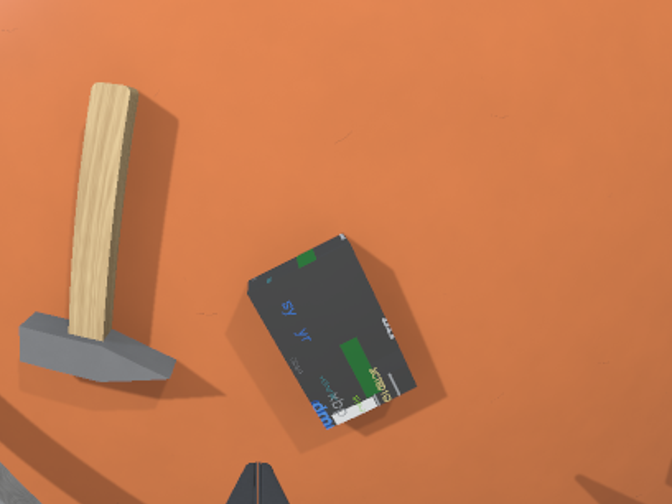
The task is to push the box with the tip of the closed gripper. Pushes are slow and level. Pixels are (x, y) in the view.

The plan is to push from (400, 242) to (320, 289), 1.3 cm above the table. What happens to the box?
It slides, and turns counterclockwise by about 25° (seen from above).
